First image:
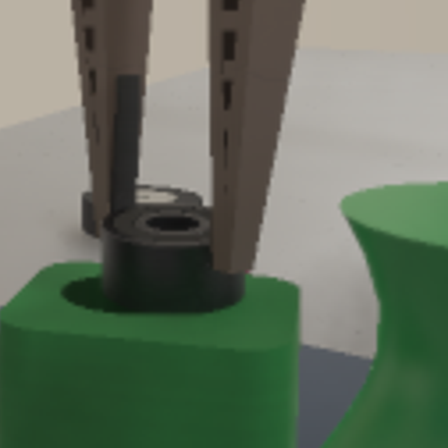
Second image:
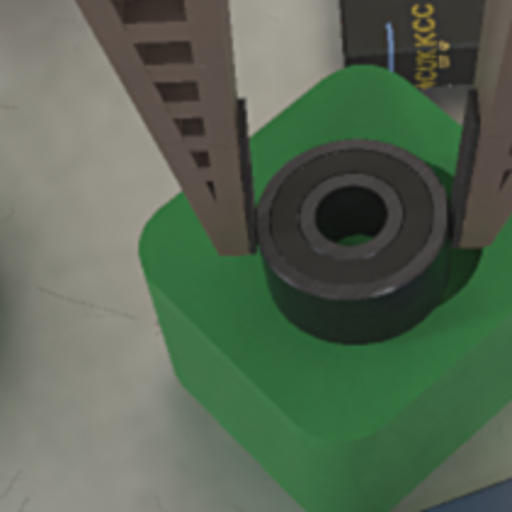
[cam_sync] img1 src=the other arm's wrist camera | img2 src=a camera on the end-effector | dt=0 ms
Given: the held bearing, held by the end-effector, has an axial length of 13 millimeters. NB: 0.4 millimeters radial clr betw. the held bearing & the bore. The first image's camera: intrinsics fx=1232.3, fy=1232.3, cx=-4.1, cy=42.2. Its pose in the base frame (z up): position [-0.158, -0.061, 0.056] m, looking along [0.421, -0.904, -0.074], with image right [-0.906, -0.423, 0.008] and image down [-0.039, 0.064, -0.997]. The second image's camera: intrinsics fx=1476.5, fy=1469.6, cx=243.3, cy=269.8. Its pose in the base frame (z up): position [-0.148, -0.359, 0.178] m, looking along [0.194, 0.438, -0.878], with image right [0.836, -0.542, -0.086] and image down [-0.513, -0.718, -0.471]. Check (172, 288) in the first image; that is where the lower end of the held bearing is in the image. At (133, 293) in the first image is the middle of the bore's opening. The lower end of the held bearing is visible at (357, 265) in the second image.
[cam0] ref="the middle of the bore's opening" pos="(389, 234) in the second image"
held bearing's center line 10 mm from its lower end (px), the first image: (172, 236)
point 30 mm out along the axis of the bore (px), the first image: (135, 132)
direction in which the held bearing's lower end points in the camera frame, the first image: [0.02, 0.99, 0.16]
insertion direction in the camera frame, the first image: [-0.01, 1.00, 0.07]
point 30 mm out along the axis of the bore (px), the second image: (389, 116)
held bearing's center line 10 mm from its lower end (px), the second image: (352, 225)
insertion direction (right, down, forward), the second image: [0.09, 0.47, 0.88]
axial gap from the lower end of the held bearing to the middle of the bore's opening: 1.3 mm
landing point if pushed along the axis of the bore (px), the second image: (358, 269)
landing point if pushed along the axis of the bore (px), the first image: (172, 295)
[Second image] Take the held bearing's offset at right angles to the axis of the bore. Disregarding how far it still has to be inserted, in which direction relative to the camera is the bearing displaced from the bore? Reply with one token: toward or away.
toward
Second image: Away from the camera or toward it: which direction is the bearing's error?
Toward the camera.
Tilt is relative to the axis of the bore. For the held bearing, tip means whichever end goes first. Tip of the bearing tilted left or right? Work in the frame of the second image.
Right
